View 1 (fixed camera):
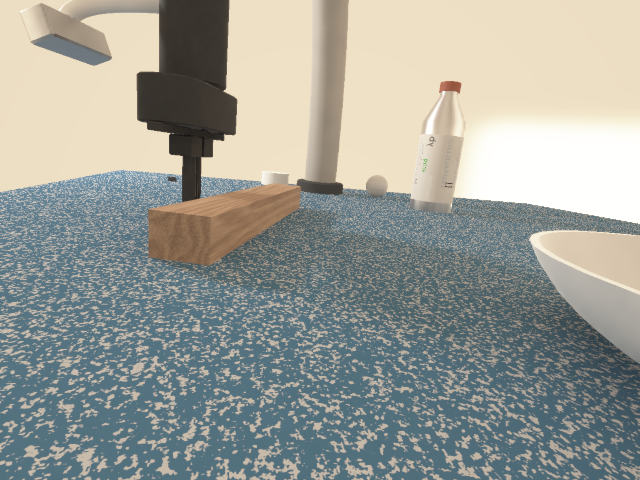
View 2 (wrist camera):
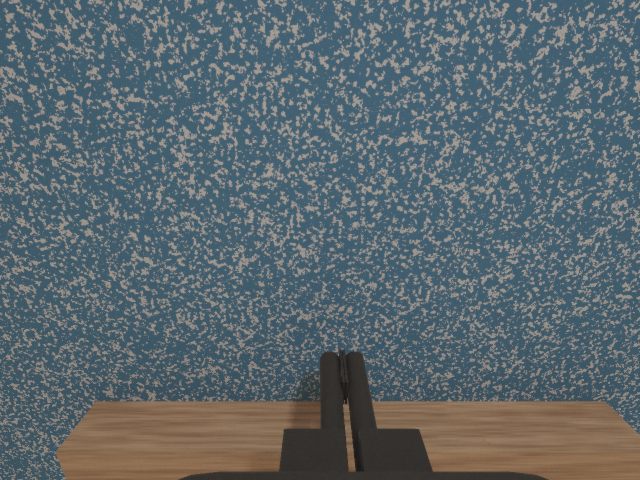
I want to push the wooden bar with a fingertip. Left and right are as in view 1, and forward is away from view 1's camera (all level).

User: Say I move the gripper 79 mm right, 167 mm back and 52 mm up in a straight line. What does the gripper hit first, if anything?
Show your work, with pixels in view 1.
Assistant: Path of the gripper's tip: (191, 201) to (244, 142)
Height above the table: 13 mm to 65 mm
Nothing is in the way.
Answer: Nothing
